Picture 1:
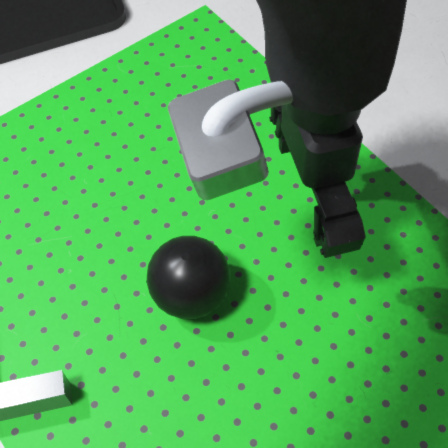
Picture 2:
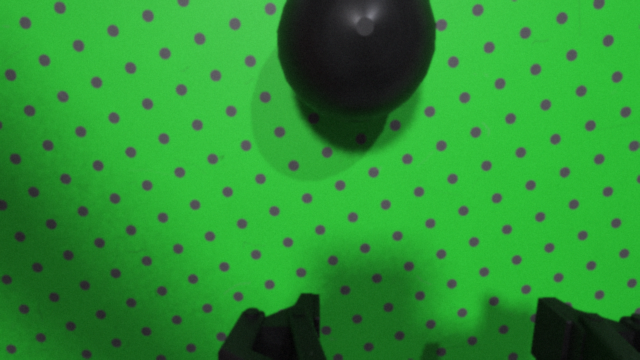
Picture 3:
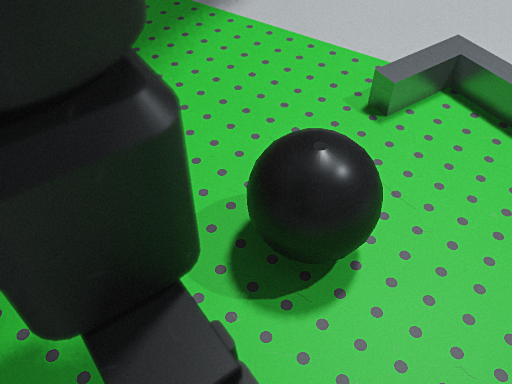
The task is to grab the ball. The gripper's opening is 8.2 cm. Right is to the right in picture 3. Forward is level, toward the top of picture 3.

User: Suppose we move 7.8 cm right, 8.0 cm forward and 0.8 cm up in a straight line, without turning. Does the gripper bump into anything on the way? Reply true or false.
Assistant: false
